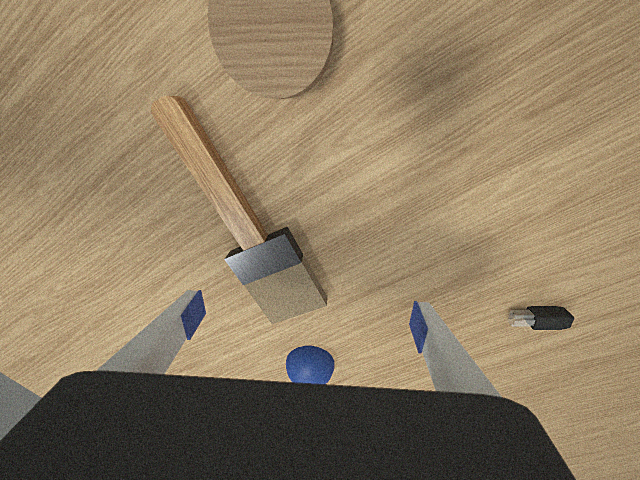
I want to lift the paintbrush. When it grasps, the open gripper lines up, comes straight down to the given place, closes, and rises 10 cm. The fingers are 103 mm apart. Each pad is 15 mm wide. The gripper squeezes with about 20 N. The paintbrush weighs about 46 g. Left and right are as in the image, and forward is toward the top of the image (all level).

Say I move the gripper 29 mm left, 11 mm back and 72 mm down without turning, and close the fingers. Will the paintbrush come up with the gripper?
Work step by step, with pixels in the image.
Open fingertips: (210, 249) and (346, 256)
Their height above the table: 7 mm
Way in: clear.
The fingers overlap it by 6 mm from their tips.
Width at the pads: 60 mm
Once gripped, the pads press on it about 15° from head-on.
Weight: about 46 g
Center of mass: (257, 245), 8 mm horizontally from the middle of where it's gripped
The pads can hold that.
Answer: Yes

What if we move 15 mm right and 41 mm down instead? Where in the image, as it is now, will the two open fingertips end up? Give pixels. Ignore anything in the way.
(255, 259) and (419, 267)

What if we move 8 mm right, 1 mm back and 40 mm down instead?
(243, 261) and (408, 268)
